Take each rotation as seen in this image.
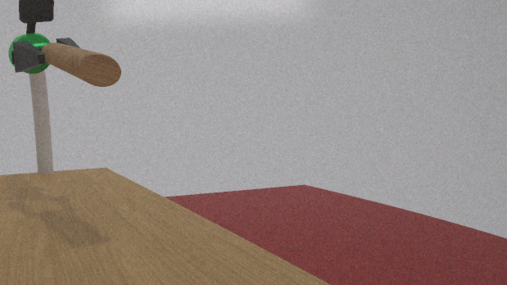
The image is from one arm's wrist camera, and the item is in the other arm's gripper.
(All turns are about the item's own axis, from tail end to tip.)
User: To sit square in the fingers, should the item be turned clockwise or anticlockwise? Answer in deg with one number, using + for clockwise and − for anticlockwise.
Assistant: -19
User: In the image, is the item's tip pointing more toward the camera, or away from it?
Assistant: toward
